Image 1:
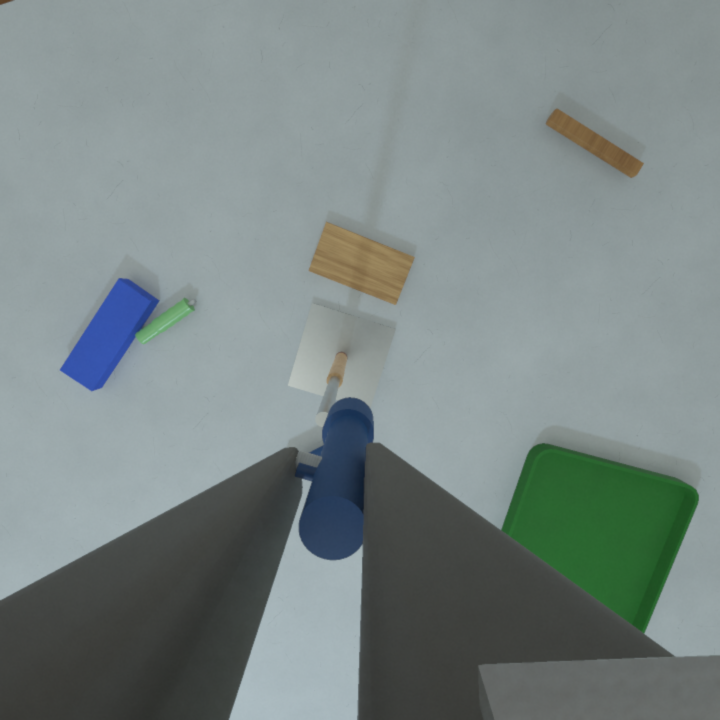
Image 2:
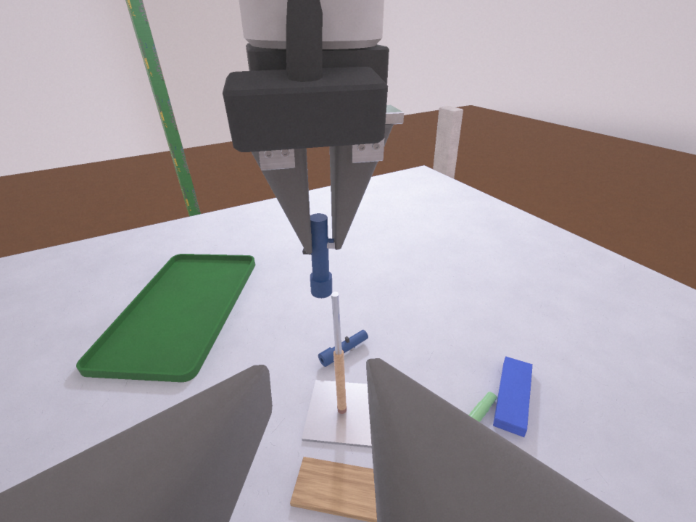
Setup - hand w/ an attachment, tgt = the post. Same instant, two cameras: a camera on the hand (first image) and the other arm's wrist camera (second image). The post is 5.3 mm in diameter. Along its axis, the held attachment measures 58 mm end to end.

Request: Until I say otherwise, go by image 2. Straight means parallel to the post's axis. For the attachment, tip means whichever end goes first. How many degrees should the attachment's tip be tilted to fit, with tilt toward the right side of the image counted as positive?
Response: 2°

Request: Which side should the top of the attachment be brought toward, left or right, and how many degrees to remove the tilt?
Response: Left, 2°

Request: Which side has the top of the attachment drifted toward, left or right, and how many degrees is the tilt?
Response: Right, 2°

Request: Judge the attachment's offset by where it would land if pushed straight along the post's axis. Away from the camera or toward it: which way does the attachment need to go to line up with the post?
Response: away

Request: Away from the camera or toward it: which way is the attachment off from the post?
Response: toward

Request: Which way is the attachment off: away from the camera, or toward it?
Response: toward

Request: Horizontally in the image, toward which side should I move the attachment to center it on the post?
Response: The right.

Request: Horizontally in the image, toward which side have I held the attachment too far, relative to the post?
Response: The left.
